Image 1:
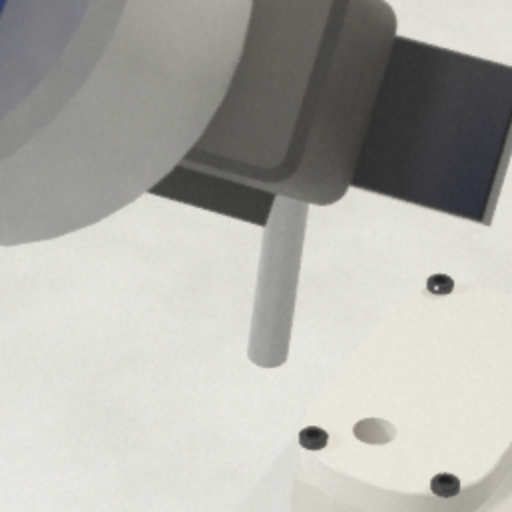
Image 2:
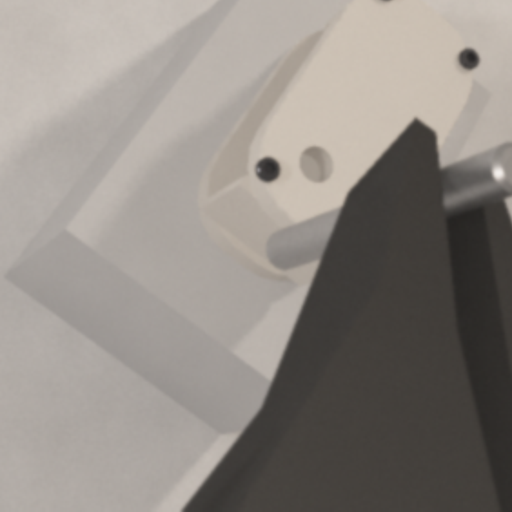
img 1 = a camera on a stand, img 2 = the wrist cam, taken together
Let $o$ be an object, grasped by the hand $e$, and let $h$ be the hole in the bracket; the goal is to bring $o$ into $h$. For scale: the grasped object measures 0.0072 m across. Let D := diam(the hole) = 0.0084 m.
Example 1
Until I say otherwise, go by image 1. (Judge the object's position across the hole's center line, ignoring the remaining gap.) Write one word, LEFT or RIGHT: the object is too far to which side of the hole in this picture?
LEFT
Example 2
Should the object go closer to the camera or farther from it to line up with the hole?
Farther
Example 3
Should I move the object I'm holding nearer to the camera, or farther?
I should move it farther.
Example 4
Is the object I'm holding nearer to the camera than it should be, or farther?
It's nearer than it should be.
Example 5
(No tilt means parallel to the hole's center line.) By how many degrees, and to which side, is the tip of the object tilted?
3° to the left
